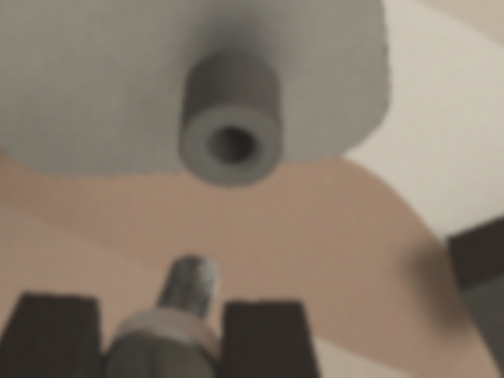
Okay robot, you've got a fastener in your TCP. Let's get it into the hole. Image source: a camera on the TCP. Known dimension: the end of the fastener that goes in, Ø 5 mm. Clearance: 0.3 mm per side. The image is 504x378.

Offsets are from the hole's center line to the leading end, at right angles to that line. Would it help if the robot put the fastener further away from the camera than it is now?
Yes

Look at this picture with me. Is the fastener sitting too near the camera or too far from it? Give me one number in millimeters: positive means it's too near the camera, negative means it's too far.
+1.3 mm

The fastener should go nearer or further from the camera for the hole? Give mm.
Further, 1.3 mm.

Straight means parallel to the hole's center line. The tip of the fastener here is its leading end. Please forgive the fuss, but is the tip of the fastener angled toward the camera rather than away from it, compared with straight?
No

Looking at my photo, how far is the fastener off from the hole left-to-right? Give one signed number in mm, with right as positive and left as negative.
-3.1 mm

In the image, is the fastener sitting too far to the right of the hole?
No

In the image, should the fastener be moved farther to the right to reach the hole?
Yes

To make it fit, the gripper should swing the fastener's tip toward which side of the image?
Left

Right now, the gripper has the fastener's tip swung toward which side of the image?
Right

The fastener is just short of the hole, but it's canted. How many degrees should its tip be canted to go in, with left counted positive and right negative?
+5°
